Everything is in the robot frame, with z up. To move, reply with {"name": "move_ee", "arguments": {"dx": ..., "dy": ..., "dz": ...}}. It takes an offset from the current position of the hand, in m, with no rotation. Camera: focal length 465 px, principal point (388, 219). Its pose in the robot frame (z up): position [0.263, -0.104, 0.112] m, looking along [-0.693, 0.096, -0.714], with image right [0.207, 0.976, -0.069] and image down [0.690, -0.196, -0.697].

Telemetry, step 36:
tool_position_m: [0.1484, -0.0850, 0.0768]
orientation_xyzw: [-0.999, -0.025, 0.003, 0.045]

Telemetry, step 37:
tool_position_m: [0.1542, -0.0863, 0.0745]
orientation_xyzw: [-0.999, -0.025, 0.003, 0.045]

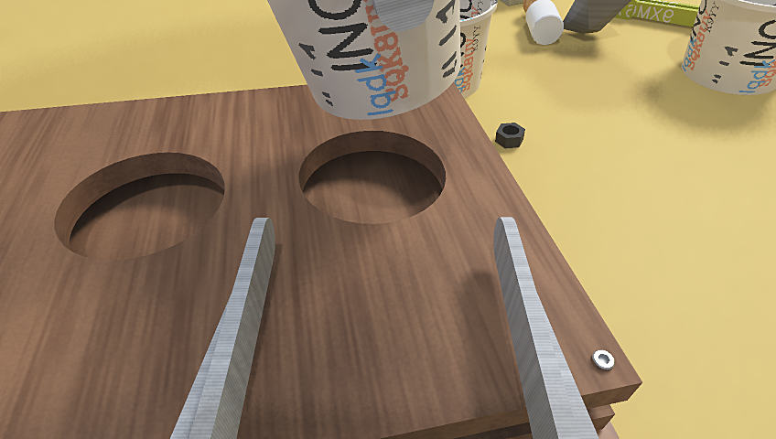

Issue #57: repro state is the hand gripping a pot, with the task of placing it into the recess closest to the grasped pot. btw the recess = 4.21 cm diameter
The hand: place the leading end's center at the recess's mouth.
{"name": "move_ee", "arguments": {"dx": 0.0059, "dy": -0.0069, "dz": -0.0265}}
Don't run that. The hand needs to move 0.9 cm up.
{"name": "move_ee", "arguments": {"dx": 0.0000, "dy": 0.0000, "dz": 0.0090}}
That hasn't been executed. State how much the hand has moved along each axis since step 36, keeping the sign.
[0.0058, -0.0013, -0.0023]
